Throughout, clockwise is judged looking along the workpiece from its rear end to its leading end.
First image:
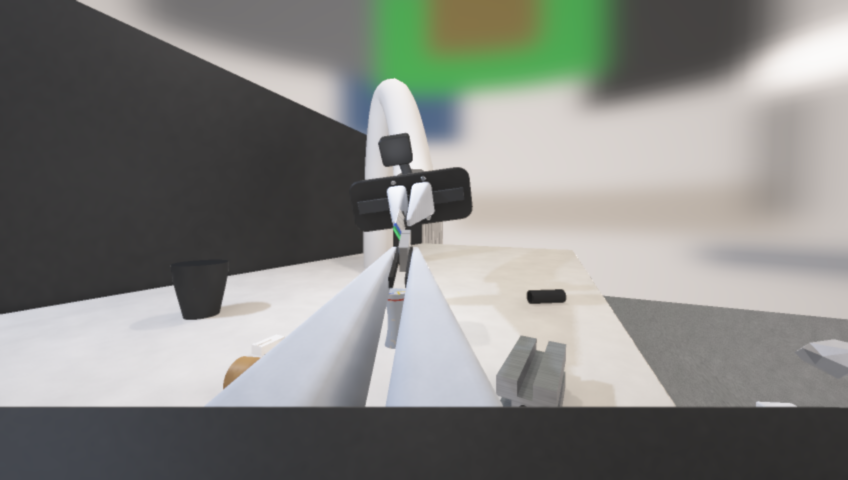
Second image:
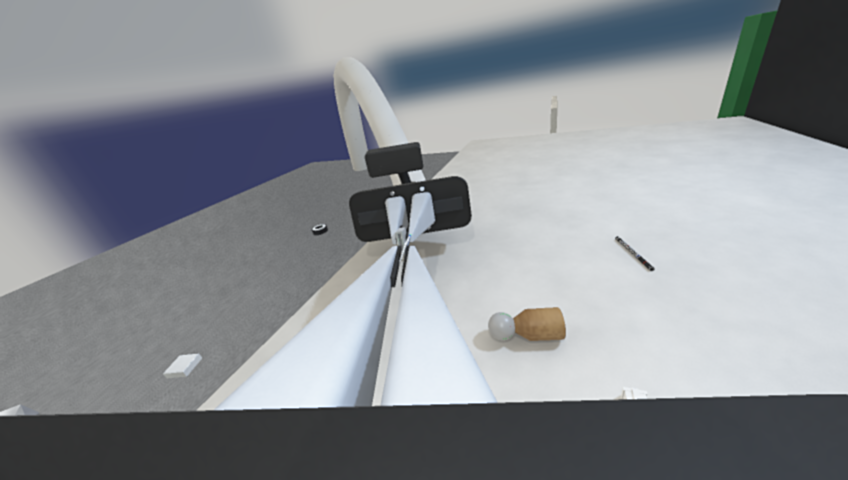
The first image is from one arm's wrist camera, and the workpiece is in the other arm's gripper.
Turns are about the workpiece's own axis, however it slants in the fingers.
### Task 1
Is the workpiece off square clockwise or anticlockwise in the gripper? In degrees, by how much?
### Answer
19° clockwise

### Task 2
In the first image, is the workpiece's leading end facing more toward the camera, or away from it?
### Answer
toward

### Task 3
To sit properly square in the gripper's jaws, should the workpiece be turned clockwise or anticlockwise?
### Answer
anticlockwise
